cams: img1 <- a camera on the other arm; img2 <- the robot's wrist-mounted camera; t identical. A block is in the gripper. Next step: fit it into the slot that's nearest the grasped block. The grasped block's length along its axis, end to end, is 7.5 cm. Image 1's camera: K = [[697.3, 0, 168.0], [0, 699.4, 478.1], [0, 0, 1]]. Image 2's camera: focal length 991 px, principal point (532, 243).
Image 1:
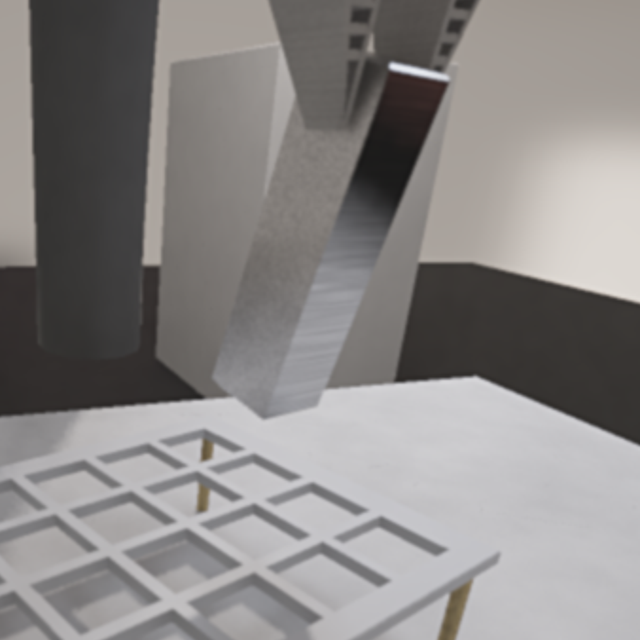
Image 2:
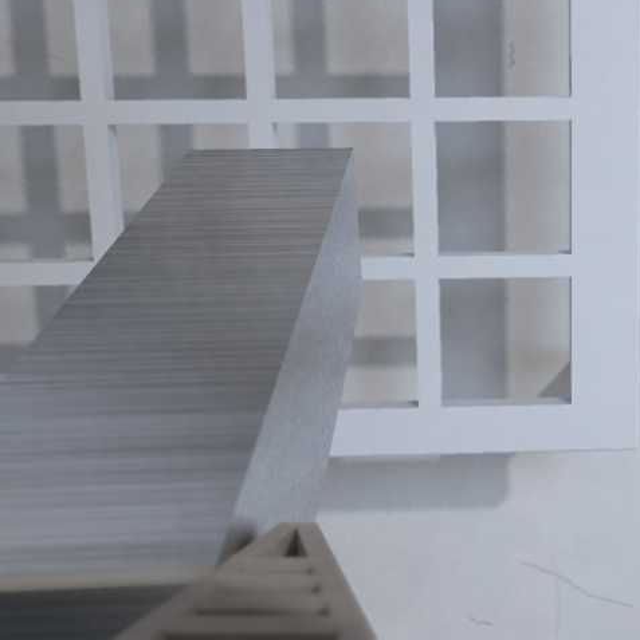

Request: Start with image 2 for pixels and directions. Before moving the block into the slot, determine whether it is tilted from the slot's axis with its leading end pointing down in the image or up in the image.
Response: up

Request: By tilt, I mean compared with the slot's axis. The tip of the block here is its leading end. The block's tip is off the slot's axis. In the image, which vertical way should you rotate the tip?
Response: Down

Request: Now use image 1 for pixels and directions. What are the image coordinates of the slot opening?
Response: (254, 529)

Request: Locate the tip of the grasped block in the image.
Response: (264, 394)

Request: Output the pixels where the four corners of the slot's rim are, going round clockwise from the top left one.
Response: (197, 523), (254, 502), (312, 535), (254, 560)

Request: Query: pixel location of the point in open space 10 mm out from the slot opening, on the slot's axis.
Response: (258, 497)

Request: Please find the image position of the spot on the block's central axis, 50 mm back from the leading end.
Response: (334, 192)

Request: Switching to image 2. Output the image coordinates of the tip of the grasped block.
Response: (280, 221)

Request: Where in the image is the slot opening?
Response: (344, 190)

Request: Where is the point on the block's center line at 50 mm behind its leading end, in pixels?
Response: (175, 454)

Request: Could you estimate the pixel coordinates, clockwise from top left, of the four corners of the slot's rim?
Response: (271, 122), (410, 121), (414, 256), (278, 258)

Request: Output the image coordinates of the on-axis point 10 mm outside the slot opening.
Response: (335, 197)

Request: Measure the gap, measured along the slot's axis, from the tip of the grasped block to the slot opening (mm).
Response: 39.8 mm

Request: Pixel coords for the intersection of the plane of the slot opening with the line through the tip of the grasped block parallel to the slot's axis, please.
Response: (329, 188)

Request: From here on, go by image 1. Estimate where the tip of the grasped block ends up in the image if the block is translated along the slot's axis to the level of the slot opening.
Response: (247, 531)

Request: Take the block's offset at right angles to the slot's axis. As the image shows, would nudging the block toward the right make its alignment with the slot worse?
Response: No
